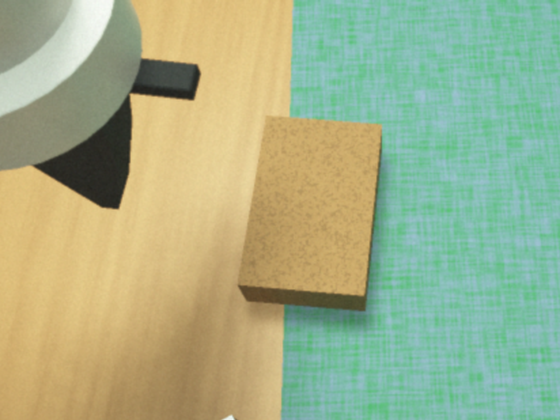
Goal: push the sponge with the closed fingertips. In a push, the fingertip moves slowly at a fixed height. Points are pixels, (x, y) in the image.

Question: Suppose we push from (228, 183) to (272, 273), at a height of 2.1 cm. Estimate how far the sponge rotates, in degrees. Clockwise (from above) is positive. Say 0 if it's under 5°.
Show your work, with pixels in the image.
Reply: In the image, it goes mostly down.
The center of mass is at (315, 211). Projected to the push's height, it's at (313, 205).
The push's line passes left of the center of mass.
Pushing down, left of the center of mass, turns it counterclockwise.
Answer: -18
